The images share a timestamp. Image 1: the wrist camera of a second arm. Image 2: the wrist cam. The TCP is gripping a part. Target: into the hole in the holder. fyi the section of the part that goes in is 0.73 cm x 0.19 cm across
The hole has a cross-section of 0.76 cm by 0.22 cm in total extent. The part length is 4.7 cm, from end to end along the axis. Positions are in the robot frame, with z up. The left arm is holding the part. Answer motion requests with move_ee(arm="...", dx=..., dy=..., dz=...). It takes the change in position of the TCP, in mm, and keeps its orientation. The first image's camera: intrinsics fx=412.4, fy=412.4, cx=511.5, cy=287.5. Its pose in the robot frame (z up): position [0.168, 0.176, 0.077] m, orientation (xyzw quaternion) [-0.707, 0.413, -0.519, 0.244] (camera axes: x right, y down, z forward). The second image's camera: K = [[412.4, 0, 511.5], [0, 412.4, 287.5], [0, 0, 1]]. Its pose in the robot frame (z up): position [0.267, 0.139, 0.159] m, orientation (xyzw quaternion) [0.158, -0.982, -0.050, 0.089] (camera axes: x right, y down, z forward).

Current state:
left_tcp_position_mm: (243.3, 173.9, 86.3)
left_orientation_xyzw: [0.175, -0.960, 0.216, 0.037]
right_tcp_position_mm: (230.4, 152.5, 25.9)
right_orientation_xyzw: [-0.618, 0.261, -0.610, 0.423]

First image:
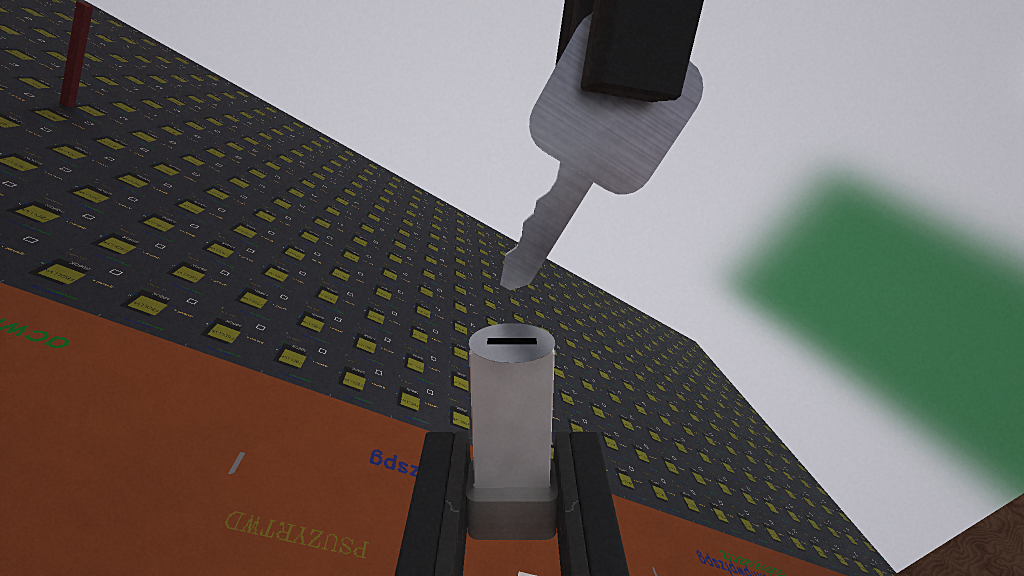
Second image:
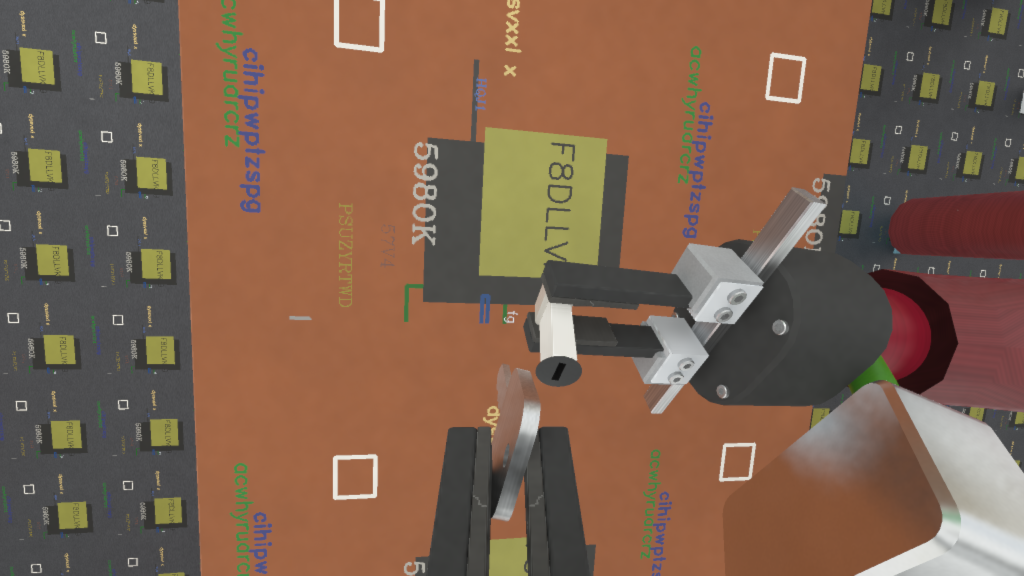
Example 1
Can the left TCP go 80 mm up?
move_ee(arm="left", dx=0.0, dy=0.0, dz=80.0)
